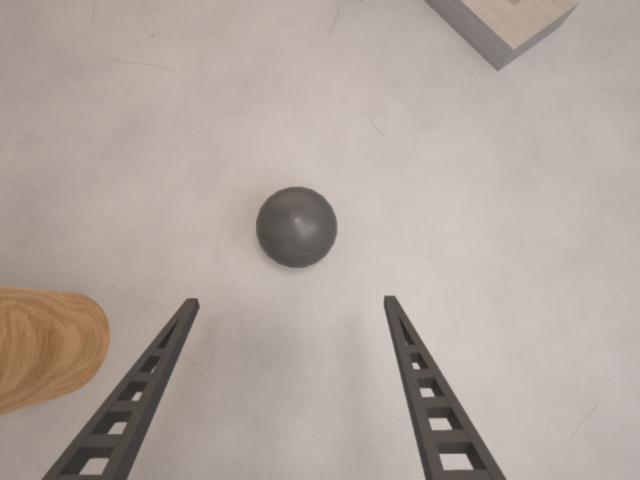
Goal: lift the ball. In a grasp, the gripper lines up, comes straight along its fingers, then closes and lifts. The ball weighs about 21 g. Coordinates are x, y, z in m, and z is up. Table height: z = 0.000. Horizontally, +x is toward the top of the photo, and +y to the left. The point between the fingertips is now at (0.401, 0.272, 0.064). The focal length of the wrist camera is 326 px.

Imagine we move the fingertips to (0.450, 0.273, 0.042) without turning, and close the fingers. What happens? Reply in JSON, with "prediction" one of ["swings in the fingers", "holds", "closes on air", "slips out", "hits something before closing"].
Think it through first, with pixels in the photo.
Open fingertips: (224, 190) and (366, 188)
Their height above the table: 0.042 m
Way in: clear.
Between the pads: nothing. They close 0.003 m to the side of it.
Answer: {"prediction": "closes on air"}
